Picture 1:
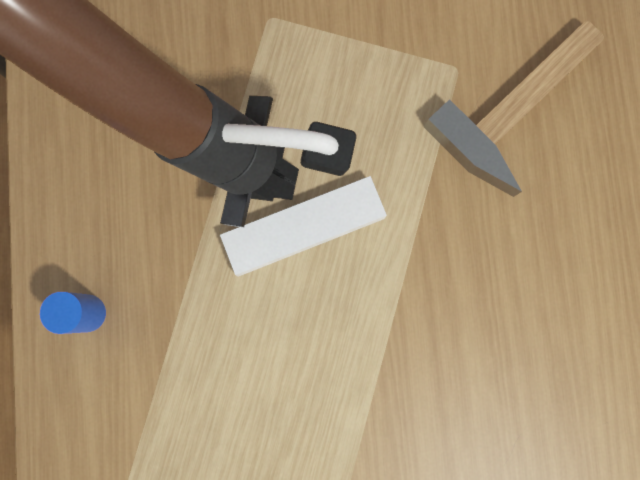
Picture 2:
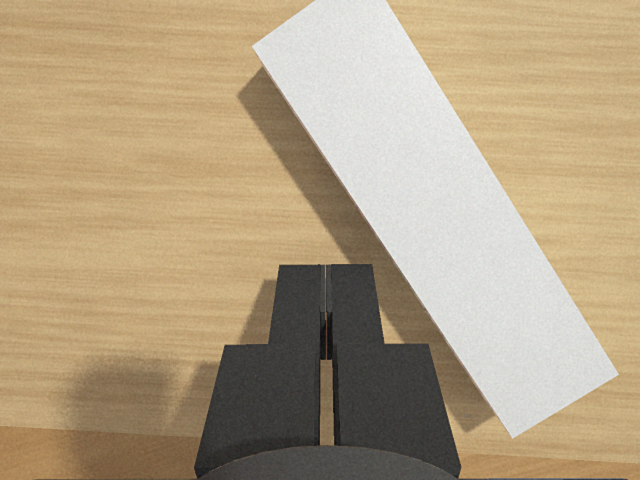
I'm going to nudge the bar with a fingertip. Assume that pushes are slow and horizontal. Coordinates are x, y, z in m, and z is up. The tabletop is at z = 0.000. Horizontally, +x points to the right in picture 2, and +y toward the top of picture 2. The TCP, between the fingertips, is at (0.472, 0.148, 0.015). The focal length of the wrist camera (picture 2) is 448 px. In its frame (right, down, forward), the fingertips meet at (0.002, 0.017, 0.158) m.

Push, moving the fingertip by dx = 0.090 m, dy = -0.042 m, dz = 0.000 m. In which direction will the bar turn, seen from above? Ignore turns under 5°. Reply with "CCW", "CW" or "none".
CCW

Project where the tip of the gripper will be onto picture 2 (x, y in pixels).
(574, 401)

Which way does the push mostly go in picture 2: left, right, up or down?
right

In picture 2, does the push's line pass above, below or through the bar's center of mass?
Below it
